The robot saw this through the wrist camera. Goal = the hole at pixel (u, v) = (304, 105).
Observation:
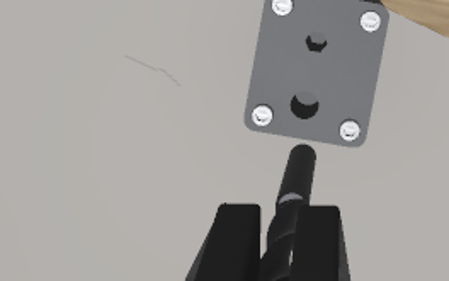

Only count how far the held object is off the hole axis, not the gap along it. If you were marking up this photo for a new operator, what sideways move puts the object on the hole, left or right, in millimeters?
Left, 1.2 mm
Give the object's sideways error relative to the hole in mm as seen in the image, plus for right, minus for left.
+1.2 mm
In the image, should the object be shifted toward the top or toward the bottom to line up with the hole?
Toward the top
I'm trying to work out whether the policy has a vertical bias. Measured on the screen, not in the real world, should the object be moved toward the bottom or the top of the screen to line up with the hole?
Top
